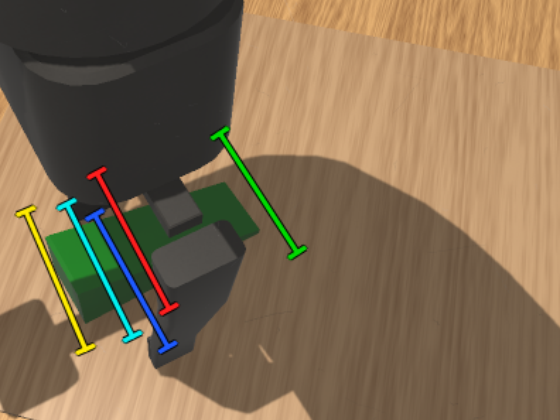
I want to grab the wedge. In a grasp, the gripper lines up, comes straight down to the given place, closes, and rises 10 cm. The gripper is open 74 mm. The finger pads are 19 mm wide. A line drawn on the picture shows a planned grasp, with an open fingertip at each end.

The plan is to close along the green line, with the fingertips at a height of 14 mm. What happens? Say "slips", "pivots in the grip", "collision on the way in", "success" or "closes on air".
closes on air
